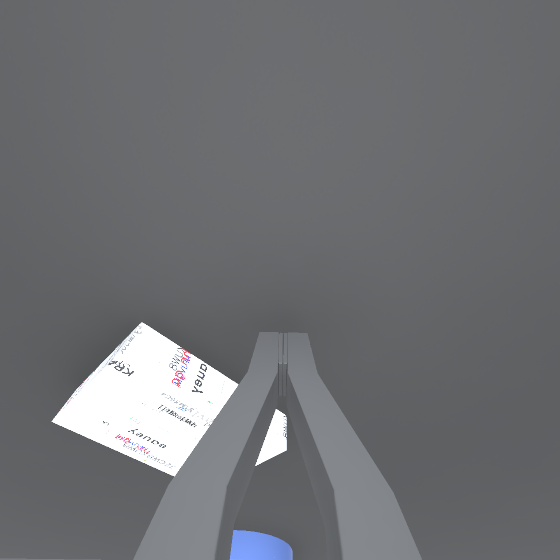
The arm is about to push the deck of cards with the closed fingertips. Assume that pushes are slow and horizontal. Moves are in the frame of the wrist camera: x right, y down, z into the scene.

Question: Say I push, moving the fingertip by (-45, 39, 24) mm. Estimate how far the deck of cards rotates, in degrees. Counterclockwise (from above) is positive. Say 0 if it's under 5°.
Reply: 0

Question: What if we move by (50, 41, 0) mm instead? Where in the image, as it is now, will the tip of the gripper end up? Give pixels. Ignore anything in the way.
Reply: (418, 459)

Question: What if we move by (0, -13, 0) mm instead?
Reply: (283, 313)

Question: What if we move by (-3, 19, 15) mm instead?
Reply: (276, 383)
